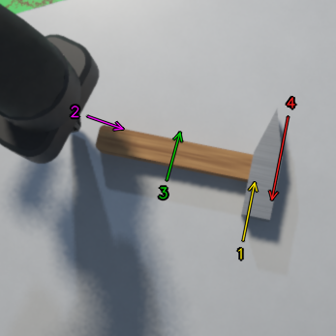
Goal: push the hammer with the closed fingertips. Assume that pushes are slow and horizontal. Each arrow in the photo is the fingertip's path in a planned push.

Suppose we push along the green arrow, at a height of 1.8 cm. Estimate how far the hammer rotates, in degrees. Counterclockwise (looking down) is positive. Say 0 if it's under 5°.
-22

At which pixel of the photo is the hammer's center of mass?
[256, 172]

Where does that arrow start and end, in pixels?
From [166, 180] to [179, 132]
